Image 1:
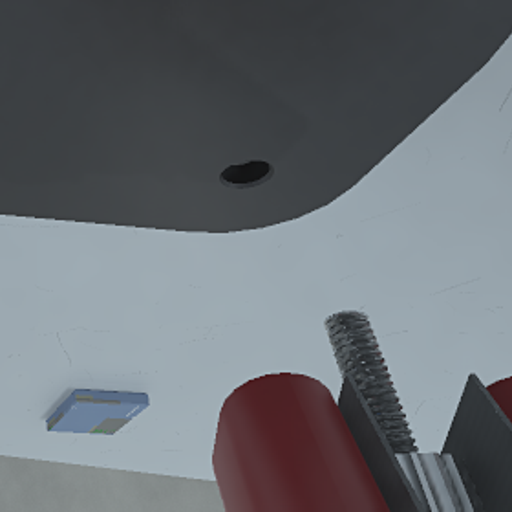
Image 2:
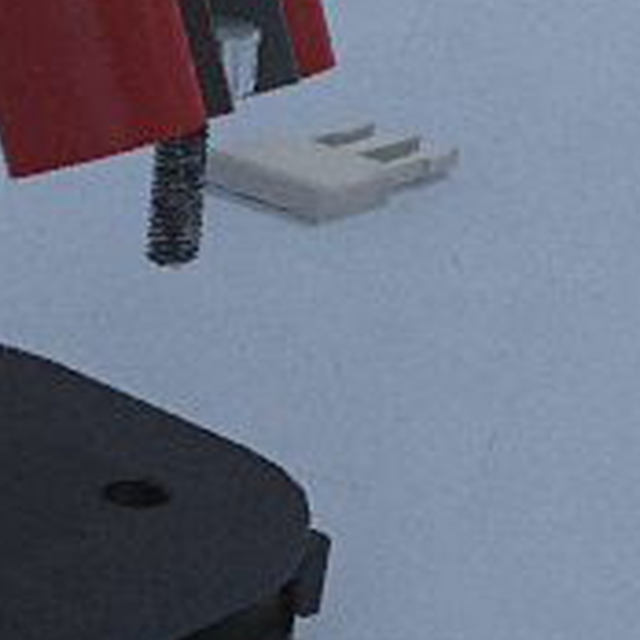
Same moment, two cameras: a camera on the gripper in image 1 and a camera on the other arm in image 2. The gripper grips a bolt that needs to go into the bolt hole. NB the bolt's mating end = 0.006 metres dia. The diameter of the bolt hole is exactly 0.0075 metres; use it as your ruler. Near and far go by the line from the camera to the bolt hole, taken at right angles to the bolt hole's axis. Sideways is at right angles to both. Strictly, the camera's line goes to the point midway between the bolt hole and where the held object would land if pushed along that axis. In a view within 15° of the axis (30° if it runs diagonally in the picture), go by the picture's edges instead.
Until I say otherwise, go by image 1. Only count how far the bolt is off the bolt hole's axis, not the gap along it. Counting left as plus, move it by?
7 mm
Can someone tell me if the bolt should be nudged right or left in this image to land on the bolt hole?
It should be nudged left.
